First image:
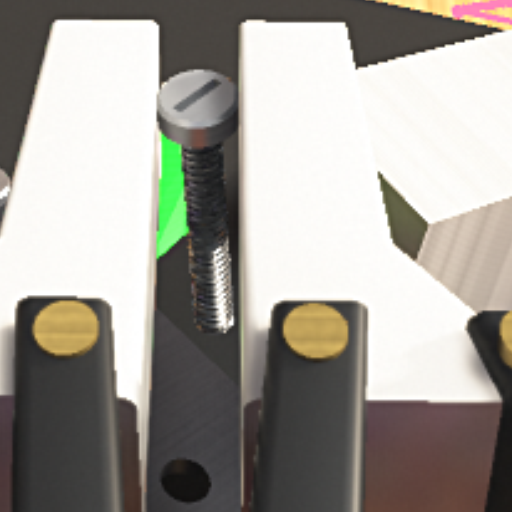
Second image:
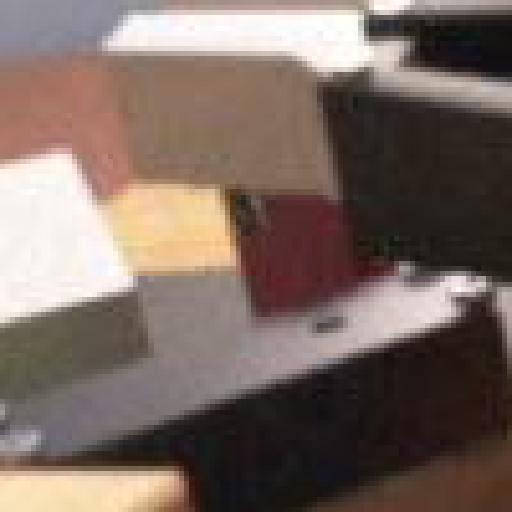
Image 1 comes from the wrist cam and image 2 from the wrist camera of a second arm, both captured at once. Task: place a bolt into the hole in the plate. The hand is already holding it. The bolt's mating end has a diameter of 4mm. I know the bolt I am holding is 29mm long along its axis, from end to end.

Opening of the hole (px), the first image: (185, 480)
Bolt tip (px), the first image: (214, 319)
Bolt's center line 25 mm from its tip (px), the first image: (200, 130)
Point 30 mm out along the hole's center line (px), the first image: (249, 256)
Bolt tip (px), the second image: (251, 230)
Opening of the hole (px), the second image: (329, 325)
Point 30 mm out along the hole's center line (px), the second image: (275, 110)
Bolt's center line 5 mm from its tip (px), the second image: (241, 198)
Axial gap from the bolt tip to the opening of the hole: 14.3 mm
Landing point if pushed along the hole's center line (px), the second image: (277, 331)
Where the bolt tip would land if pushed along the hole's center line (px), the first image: (186, 419)
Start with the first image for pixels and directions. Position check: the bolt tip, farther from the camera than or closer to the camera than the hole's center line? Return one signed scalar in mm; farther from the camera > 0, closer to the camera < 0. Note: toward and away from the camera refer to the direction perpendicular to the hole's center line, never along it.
7.2
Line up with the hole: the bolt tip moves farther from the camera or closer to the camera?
Closer
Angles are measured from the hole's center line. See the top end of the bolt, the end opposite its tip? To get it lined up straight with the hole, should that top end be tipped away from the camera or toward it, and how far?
Away from the camera, 7 degrees.
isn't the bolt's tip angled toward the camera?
no
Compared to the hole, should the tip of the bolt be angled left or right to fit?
Left.
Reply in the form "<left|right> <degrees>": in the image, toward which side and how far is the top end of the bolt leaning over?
left 13
